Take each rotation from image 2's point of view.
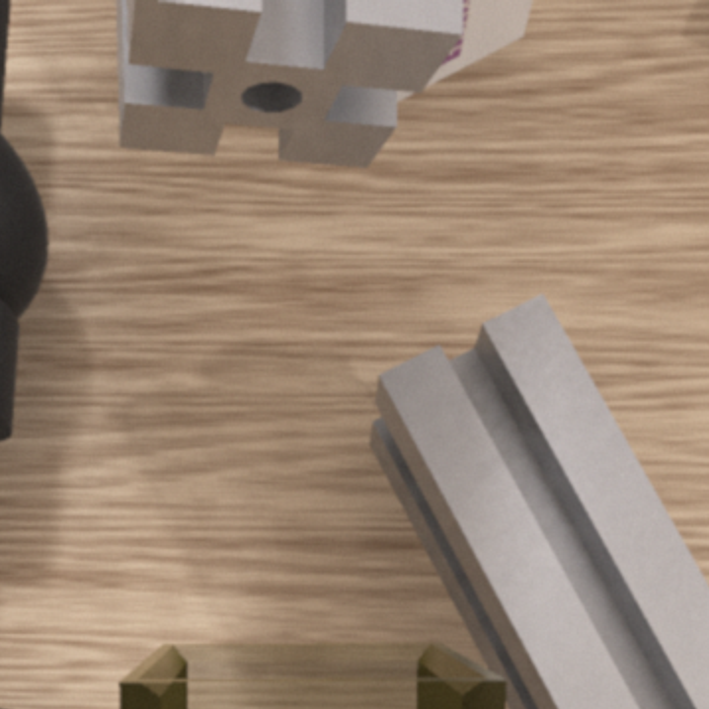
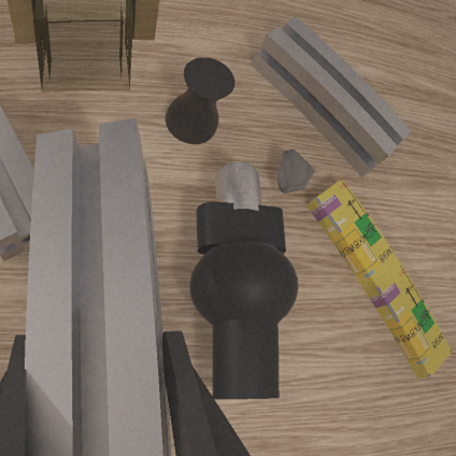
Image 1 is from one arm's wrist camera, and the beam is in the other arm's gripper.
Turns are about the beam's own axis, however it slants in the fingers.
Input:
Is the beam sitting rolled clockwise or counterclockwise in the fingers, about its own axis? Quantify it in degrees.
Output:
Counterclockwise, 11°

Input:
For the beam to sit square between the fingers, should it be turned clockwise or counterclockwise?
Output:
Clockwise

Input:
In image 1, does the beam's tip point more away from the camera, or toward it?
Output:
Toward
